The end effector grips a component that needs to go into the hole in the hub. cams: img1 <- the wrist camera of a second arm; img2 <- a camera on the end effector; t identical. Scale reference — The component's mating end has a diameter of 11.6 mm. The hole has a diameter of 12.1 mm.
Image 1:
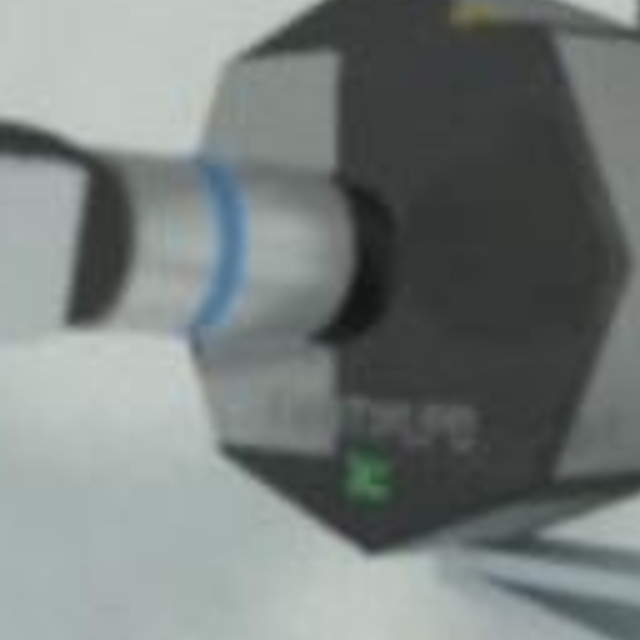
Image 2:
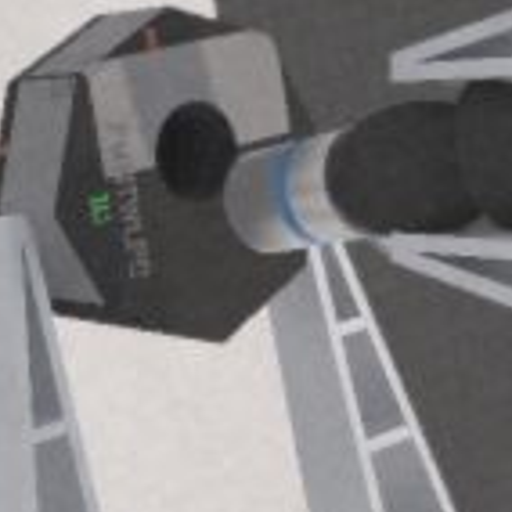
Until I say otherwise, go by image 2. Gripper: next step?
Swing the component's back end 10° down in the image, pivoting on its tip. Move the component 5.5 mm up in the image and 1.8 mm towards the camera. Then slide it straight in.

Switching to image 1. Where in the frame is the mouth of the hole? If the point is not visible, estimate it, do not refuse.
(331, 260)

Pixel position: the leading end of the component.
(297, 252)

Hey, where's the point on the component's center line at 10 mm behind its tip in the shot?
(170, 244)

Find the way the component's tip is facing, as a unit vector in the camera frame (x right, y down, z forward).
[0.89, 0.05, 0.45]

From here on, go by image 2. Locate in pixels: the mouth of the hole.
(197, 152)

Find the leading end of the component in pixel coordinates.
(261, 202)

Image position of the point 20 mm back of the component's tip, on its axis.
(391, 175)

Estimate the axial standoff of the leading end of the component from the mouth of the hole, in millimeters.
9.7

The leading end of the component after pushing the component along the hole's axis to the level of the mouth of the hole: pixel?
(208, 199)

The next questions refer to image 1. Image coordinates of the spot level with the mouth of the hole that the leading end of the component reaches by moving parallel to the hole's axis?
(396, 253)
